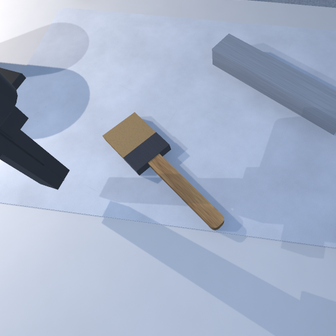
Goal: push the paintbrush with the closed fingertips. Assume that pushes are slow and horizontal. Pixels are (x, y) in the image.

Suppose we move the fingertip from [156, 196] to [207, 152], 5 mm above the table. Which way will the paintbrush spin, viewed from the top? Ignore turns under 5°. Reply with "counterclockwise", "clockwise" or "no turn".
counterclockwise
